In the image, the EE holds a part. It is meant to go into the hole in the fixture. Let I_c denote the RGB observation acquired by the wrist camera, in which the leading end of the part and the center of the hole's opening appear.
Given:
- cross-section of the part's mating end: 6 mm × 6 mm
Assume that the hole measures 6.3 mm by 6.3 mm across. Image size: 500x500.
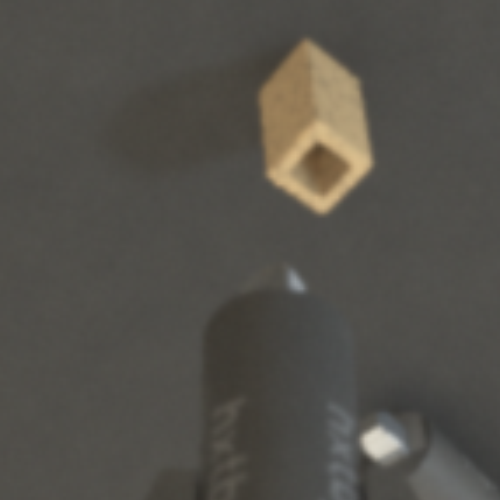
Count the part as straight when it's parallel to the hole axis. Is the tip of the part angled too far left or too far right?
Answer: Too far right

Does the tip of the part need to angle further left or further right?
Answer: Further left

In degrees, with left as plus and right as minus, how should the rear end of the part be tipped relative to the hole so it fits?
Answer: -3°

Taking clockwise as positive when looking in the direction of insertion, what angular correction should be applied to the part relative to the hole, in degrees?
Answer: -23°

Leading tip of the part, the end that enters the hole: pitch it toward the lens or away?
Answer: Away

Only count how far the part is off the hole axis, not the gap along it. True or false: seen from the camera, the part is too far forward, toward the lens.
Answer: True

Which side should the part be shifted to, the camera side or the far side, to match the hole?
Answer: The far side, 6.7 mm.

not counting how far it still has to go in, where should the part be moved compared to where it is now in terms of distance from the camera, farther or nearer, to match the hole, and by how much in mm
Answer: farther, 6.7 mm

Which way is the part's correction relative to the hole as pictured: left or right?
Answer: Right
